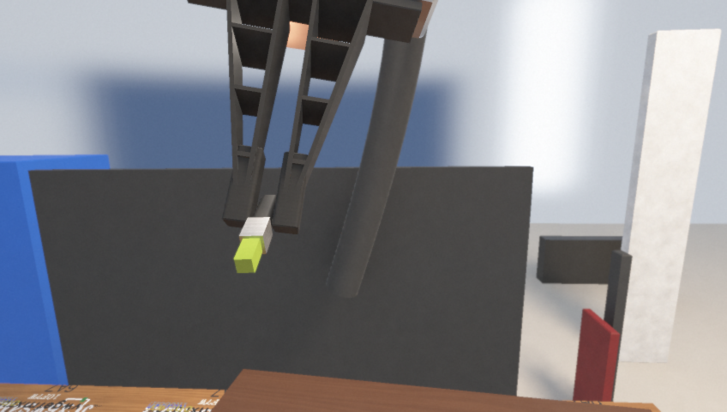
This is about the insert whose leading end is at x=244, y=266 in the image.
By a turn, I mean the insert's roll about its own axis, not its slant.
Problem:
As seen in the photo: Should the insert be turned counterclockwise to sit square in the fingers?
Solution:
No
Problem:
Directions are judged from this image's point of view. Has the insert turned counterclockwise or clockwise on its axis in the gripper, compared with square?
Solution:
Counterclockwise
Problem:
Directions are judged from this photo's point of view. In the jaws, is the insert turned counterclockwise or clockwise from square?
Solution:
Counterclockwise
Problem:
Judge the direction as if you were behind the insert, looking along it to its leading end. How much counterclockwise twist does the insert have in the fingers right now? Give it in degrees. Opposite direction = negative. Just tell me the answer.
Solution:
-10
